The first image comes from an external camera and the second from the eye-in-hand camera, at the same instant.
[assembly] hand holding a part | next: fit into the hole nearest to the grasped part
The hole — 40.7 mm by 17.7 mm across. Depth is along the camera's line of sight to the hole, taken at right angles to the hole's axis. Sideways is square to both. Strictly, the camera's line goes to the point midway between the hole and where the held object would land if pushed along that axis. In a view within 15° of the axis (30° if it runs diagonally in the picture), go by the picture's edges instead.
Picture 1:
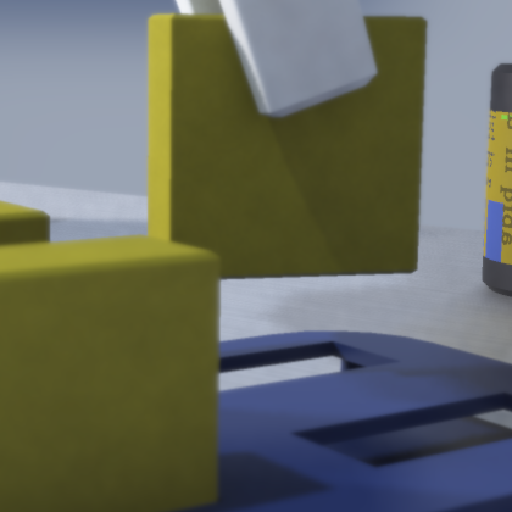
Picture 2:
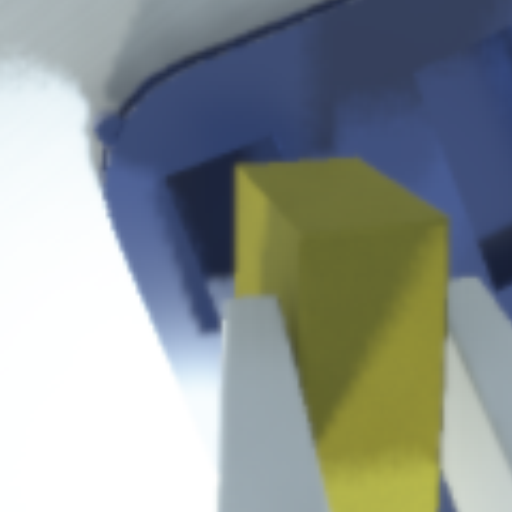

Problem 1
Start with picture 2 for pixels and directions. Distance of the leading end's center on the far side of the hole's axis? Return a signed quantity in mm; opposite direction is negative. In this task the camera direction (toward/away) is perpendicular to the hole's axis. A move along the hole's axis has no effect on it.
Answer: -1
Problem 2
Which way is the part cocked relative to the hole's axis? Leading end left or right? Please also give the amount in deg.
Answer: 0 degrees
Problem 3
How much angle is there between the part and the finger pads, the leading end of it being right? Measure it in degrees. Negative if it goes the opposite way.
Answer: -3
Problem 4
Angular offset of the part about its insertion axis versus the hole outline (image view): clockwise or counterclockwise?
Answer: clockwise
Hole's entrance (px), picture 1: [269, 365]
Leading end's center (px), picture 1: [280, 268]
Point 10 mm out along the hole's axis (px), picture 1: [270, 305]
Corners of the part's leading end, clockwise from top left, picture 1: [152, 264], [376, 257], [411, 273], [173, 281]
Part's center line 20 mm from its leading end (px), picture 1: [282, 142]
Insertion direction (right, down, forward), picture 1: [-0.01, 0.98, 0.18]
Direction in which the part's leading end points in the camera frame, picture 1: [-0.01, 0.98, 0.18]
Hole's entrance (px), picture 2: [265, 271]
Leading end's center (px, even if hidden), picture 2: [294, 293]
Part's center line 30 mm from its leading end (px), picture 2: [351, 364]
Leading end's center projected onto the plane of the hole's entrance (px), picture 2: [271, 263]
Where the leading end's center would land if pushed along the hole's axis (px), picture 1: [278, 366]
